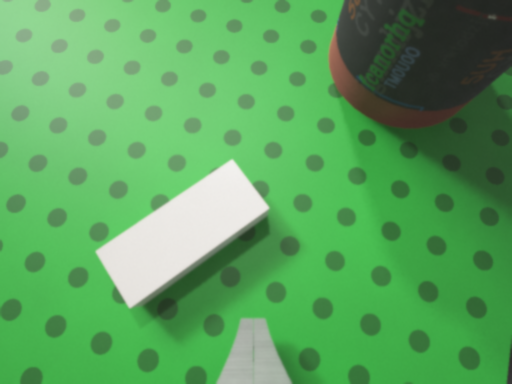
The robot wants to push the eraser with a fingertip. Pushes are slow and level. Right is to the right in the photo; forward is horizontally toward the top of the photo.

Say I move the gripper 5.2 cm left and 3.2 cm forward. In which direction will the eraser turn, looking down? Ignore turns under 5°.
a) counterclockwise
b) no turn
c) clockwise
c
